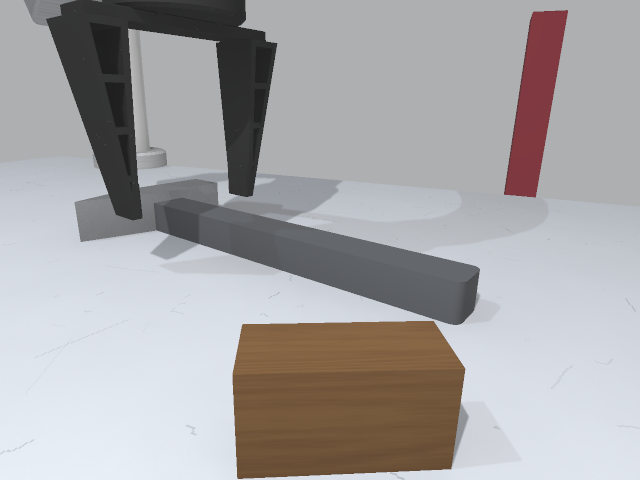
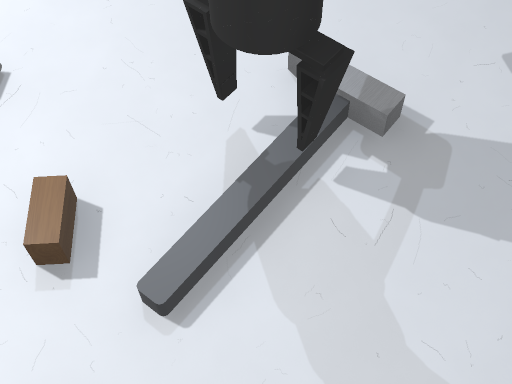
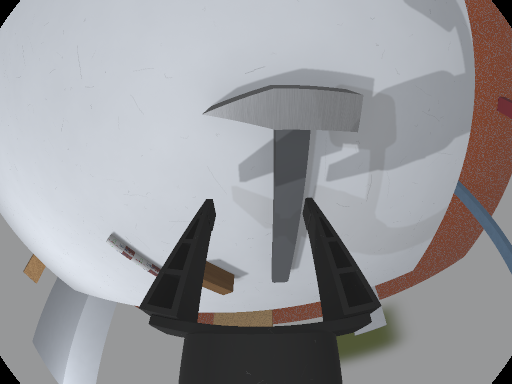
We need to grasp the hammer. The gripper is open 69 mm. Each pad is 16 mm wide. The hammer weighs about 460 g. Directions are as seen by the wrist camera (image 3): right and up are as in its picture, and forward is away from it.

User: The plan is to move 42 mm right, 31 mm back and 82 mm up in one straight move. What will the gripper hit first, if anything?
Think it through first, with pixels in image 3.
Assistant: Path of the gripper's tip: [259, 206] to [321, 89]
Height above the table: 30 mm to 5 mm
After 61 mm, a finger hits the hammer at [353, 131].
Answer: The hammer
